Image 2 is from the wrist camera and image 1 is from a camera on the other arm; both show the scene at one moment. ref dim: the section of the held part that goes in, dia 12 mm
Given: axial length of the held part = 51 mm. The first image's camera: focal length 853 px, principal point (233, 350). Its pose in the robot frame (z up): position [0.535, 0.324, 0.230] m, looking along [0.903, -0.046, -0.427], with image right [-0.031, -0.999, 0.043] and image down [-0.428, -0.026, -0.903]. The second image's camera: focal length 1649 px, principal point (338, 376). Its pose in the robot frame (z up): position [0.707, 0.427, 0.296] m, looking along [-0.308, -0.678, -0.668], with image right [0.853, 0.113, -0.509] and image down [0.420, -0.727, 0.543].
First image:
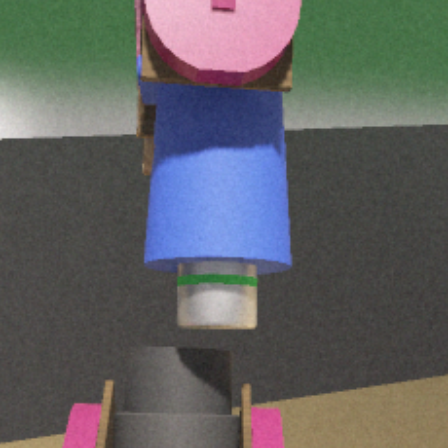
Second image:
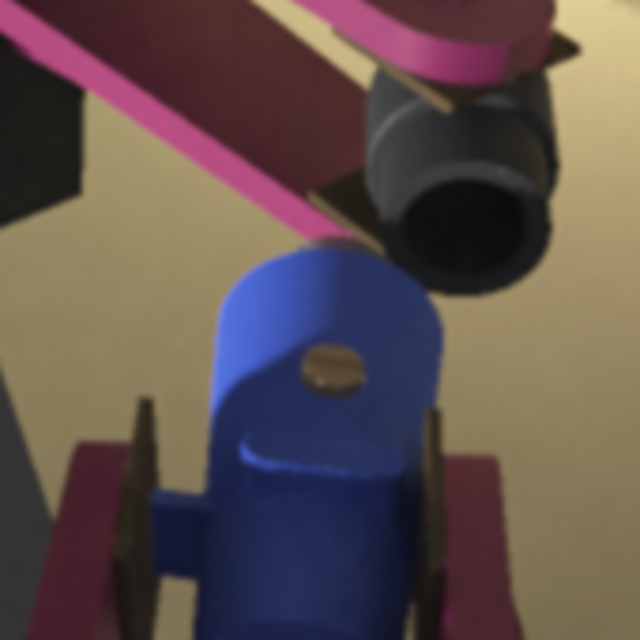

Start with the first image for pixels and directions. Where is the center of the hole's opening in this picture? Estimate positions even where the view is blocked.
(179, 351)
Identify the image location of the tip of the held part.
(216, 327)
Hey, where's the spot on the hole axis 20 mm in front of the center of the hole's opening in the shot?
(182, 229)
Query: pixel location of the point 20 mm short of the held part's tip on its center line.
(218, 194)
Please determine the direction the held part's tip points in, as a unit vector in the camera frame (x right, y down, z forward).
[-0.01, 1.00, -0.03]
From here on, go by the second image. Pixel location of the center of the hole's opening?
(466, 232)
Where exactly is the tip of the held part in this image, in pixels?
(337, 280)
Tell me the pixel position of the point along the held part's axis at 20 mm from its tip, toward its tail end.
(322, 415)
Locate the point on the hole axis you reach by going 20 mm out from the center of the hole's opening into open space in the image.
(472, 366)
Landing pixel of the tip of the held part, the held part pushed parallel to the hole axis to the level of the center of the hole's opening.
(338, 262)
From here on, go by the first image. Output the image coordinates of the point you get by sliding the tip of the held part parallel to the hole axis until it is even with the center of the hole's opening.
(216, 346)
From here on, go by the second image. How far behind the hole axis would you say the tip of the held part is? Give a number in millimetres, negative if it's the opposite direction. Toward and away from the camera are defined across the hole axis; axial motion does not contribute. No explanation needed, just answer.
4
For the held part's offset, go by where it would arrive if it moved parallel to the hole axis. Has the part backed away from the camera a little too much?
Yes
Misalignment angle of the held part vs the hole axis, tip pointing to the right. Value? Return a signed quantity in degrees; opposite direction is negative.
2
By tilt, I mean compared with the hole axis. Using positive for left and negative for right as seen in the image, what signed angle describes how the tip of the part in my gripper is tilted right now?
-2°
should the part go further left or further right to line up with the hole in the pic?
further right
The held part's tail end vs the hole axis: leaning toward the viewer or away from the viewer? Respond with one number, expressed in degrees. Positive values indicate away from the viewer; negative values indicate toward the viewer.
-1
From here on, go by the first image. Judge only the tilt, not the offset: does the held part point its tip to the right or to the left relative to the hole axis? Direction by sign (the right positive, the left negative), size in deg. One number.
1
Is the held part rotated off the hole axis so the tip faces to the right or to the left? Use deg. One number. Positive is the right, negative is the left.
1
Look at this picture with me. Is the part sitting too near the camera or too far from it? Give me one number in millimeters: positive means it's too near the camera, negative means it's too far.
+12 mm
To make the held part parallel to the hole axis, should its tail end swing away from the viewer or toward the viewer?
away
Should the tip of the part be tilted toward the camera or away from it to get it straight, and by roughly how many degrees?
Toward the camera, 2°
